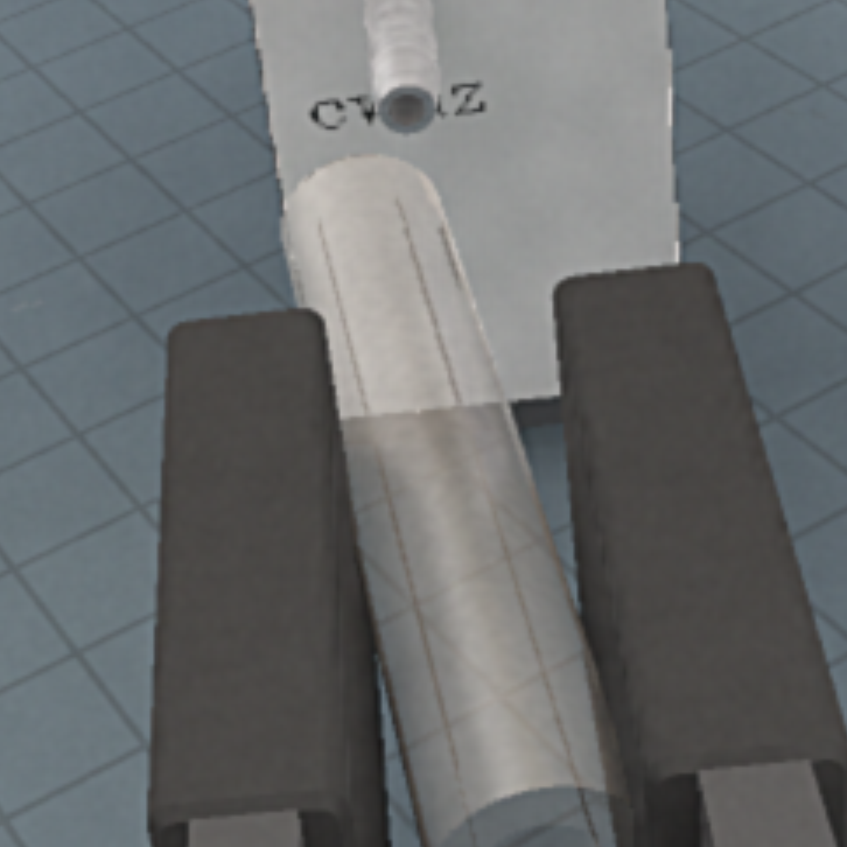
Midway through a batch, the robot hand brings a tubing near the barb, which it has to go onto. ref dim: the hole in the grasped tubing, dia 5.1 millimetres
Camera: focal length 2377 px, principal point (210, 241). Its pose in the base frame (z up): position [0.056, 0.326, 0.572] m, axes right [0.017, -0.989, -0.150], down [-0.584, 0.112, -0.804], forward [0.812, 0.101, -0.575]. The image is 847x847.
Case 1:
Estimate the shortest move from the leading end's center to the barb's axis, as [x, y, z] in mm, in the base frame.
[0.0, -3.3, -0.4]
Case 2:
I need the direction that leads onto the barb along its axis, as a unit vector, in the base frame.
[1.00, 0.00, 0.00]
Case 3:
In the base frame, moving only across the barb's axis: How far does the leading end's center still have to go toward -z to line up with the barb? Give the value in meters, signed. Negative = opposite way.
0.0004
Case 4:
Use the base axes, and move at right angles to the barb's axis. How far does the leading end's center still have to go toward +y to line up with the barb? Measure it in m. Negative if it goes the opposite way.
-0.0033
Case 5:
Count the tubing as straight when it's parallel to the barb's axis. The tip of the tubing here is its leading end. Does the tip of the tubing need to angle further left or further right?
Further right
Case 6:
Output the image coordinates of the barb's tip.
(407, 109)
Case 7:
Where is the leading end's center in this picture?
(360, 220)
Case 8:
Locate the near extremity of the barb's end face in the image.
(405, 85)
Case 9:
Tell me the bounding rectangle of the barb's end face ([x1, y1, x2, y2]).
[378, 85, 436, 134]
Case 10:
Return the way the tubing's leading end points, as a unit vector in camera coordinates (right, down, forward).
[-0.10, -0.56, 0.82]
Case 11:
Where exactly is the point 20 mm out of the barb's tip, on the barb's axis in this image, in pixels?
(425, 303)
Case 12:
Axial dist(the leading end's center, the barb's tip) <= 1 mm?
no
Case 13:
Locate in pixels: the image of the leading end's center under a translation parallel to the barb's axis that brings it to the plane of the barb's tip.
(354, 111)
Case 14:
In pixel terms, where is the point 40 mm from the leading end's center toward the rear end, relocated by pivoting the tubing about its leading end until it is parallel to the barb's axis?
(391, 733)
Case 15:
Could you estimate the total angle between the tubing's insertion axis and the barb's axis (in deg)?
7°
